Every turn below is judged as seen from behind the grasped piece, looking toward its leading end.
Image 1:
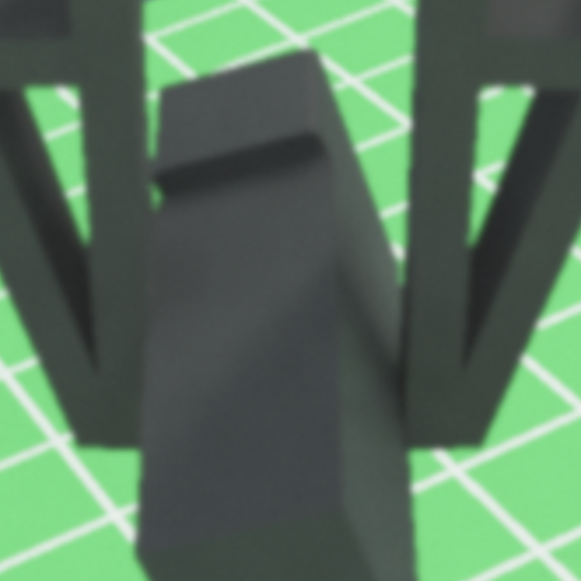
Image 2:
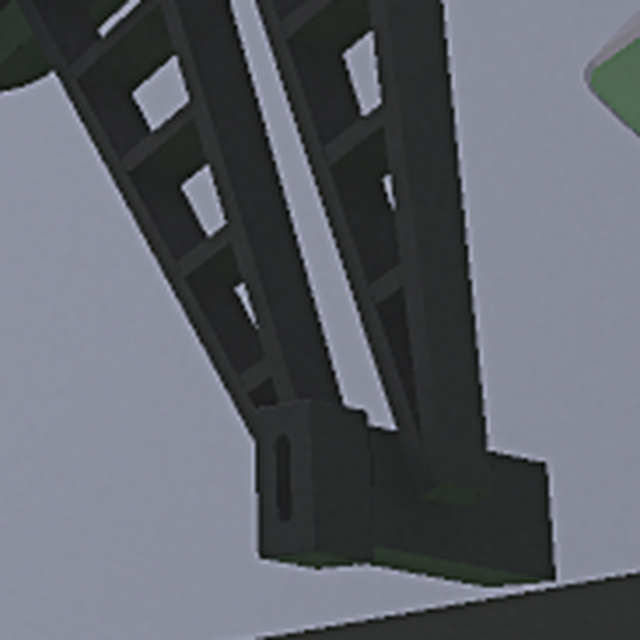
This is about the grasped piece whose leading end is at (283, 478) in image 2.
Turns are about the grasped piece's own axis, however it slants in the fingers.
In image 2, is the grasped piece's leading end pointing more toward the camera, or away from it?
Toward

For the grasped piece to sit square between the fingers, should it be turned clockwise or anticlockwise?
Clockwise

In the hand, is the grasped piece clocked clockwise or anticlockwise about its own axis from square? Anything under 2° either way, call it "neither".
Anticlockwise
